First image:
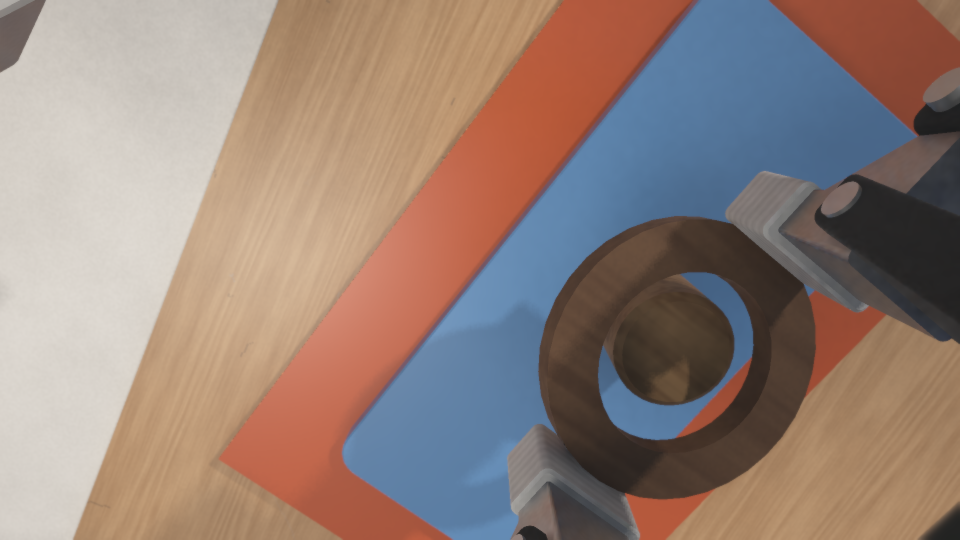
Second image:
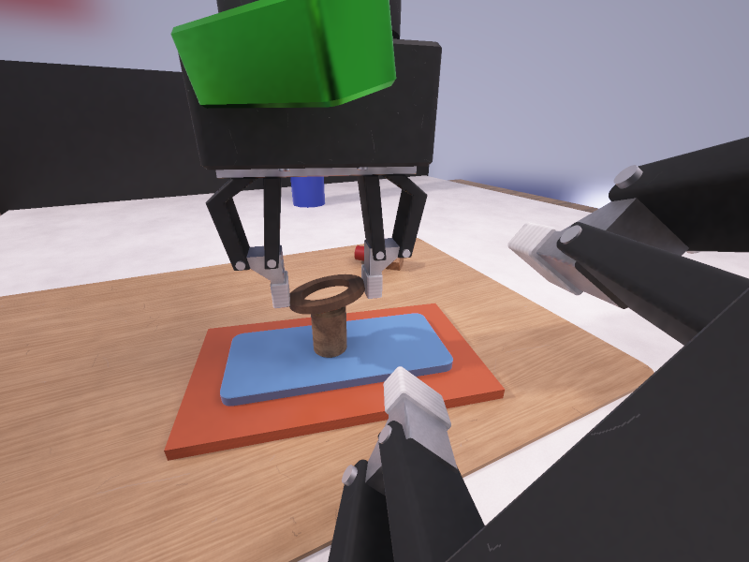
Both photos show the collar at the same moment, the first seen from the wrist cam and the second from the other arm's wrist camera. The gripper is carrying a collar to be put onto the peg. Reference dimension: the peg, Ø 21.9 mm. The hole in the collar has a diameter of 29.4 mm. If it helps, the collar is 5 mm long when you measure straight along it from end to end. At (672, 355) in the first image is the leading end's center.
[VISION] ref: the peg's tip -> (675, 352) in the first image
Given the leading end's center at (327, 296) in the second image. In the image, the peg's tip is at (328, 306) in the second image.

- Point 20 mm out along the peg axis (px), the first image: (715, 403)
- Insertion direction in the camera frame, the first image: [0.00, -0.25, 0.97]
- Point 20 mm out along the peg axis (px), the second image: (326, 277)
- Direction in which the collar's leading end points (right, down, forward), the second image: [0.18, 0.92, 0.35]
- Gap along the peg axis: 10.1 mm
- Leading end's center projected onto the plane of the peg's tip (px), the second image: (328, 310)
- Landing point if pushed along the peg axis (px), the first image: (655, 333)

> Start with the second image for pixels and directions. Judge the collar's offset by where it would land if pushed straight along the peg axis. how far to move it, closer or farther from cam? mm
farther, 5.3 mm

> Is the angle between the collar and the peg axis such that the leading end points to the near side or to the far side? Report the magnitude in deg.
7 degrees to the near side

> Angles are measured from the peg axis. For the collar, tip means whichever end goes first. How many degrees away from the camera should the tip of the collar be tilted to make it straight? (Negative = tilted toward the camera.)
7°

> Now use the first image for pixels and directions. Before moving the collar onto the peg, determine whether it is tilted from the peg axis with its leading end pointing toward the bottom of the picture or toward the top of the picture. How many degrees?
3 degrees down
